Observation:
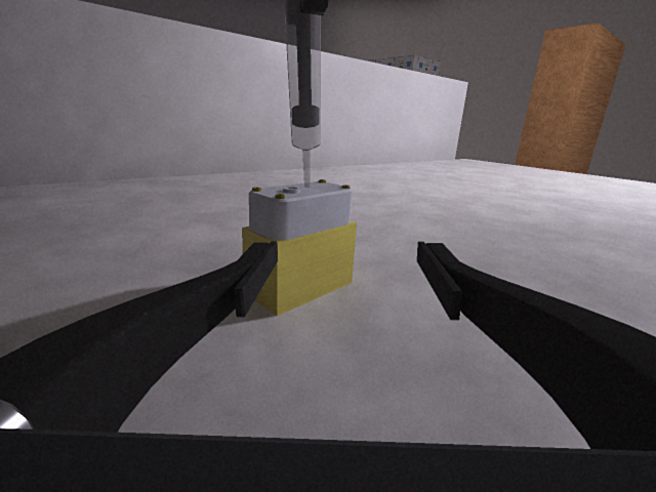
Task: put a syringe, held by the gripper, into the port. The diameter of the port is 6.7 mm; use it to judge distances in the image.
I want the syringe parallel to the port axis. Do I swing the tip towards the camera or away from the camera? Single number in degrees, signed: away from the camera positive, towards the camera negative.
-20
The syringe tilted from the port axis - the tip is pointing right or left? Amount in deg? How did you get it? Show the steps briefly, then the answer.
Tip at (307, 186)
50 mm back along its center line: (304, 79)
If it were straight, that would be at (311, 76)
The difference has a component of 7.1 px left
At about 2.33 px/mm, that's 7.1 / 2.33 = 3.0 mm
Its upper end leans asin(3.0 / 50) = 3° that way, so its tip points right
So: right, 3°
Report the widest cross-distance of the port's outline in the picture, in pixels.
11 px
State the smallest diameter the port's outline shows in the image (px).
2 px
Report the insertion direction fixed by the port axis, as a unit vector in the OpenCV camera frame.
[-0.05, 0.94, 0.33]
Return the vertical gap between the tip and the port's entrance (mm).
7.2 mm
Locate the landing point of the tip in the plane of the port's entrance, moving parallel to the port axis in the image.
(307, 200)
